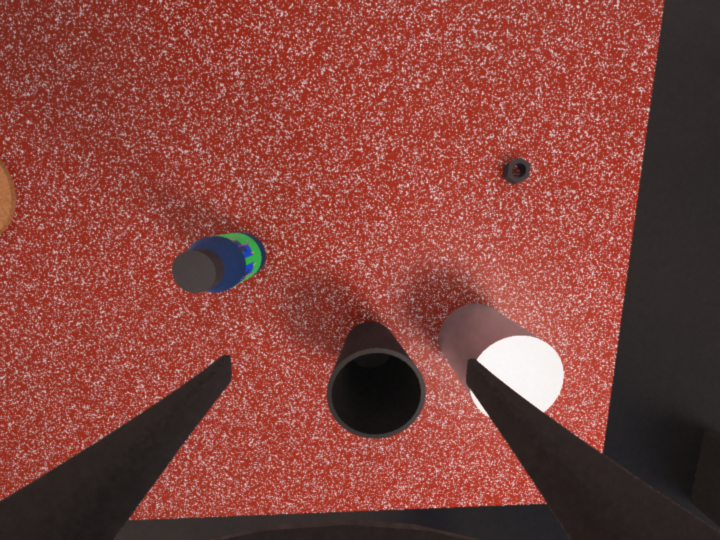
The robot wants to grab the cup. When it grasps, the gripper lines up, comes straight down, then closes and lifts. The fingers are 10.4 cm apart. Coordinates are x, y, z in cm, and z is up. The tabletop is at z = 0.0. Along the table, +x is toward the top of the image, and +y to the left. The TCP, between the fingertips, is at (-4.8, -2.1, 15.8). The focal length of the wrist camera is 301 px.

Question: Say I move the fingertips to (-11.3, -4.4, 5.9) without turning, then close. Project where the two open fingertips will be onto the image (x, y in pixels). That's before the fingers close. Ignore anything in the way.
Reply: (315, 380) and (444, 382)

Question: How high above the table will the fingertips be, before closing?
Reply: 5.9 cm

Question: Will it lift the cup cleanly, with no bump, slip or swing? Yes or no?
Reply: Yes

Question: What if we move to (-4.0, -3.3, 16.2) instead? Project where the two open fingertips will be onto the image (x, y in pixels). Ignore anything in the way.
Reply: (255, 354) and (497, 357)

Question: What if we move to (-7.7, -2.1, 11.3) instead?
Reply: (265, 374) and (436, 376)

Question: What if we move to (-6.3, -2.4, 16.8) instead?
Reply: (231, 412) and (478, 414)

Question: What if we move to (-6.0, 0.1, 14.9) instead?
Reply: (194, 381) and (413, 384)

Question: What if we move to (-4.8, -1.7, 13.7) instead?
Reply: (239, 346) and (442, 349)

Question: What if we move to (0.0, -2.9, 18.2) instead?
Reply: (214, 269) and (522, 276)

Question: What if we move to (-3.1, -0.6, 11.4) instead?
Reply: (233, 301) and (413, 305)

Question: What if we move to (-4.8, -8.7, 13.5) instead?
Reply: (377, 343) and (574, 347)
